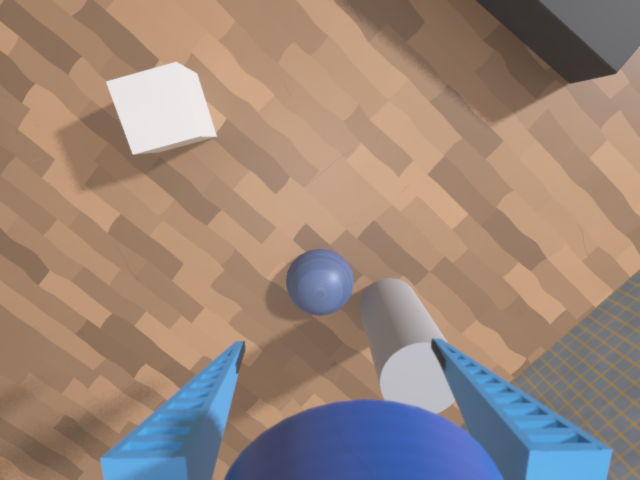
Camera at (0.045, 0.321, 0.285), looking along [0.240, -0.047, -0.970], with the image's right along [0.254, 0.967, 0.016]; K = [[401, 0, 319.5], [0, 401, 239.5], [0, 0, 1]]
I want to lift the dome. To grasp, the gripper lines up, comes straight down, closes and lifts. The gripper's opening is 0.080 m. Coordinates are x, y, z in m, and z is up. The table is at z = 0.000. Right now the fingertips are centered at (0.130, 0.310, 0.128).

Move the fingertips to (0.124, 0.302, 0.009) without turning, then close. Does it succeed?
No.

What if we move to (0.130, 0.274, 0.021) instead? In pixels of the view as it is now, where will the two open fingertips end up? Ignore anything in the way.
(221, 280) and (337, 279)

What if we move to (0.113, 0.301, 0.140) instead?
(205, 327) and (408, 324)

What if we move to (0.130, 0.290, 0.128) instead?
(200, 356) and (385, 354)

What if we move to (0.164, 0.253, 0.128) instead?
(148, 440) and (323, 437)
